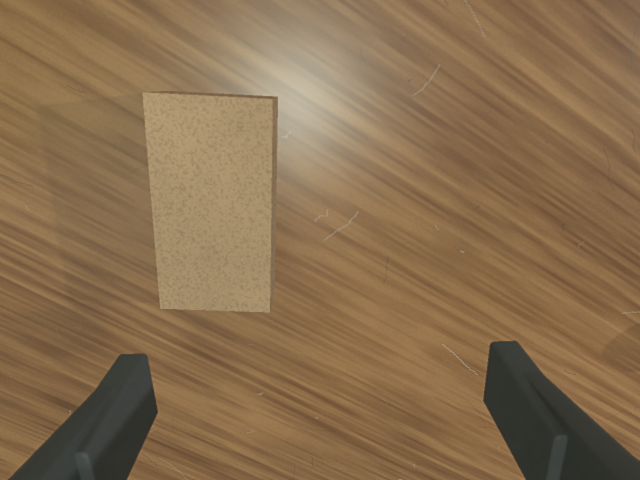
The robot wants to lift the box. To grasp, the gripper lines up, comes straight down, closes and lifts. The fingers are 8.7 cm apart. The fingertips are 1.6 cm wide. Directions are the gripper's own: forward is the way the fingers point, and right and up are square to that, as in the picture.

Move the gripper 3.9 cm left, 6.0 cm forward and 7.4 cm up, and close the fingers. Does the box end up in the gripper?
Yes
